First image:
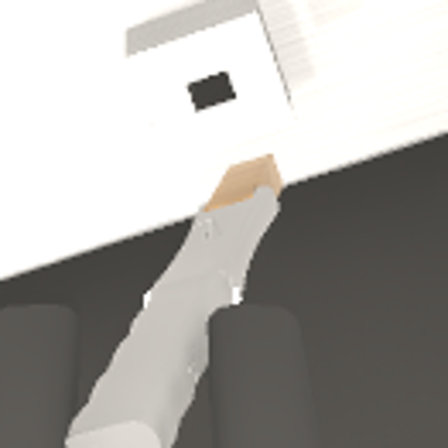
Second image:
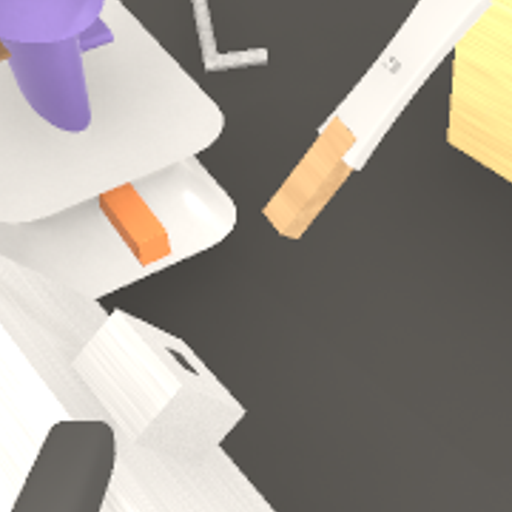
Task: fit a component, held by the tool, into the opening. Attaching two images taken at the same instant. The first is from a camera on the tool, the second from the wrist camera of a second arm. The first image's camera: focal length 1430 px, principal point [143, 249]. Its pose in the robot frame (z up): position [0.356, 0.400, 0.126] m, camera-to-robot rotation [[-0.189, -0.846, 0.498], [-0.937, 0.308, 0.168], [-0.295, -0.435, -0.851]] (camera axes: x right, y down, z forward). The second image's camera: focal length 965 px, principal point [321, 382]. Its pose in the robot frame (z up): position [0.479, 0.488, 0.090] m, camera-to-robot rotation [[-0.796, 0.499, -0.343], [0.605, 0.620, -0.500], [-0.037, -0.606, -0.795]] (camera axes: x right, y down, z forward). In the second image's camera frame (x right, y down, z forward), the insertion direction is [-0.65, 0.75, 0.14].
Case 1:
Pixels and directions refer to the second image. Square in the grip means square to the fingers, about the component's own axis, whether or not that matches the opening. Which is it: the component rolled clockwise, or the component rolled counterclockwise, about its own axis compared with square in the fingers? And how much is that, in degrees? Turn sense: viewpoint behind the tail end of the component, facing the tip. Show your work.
Across its tip, its midline runs from [270, 213] to [289, 237]
Square in the fingers, that would run from [275, 215] to [284, 235]
So it's rolled about 21° counterclockwise
So: counterclockwise, 21°
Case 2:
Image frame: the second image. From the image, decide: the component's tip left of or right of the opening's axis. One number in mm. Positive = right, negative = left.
-1.6
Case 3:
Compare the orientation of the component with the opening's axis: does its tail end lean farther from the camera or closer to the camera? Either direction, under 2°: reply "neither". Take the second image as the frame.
closer
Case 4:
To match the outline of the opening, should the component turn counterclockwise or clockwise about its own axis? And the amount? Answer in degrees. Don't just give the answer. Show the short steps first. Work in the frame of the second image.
Across its tip, its midline runs from [270, 213] to [289, 237]
Matched to the opening, that would run from [271, 213] to [289, 237]
So it's rolled about 1° counterclockwise
So: clockwise, 1°
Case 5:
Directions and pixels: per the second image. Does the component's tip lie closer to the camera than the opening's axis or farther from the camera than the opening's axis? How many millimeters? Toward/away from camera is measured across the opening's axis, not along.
farther, 3.2 mm
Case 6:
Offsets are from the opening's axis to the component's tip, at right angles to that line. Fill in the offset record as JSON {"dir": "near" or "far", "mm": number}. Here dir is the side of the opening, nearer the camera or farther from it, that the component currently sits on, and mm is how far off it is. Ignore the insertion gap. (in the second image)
{"dir": "far", "mm": 3.2}
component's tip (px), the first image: [256, 174]
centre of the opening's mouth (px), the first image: [211, 91]
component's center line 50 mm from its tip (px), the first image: [154, 371]
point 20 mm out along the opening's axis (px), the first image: [220, 167]
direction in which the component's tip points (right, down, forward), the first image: [0.21, -0.31, 0.93]
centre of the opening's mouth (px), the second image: [182, 361]
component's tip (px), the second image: [279, 225]
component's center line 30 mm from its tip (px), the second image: [433, 28]
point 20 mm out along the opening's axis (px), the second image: [284, 240]
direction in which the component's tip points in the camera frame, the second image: [-0.60, 0.69, 0.40]
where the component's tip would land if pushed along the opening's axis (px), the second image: [176, 349]
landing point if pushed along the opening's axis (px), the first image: [243, 94]
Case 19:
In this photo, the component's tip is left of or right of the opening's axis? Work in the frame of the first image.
right
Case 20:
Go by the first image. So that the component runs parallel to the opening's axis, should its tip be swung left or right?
left
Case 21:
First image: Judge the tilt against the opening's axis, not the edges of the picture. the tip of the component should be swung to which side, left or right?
left
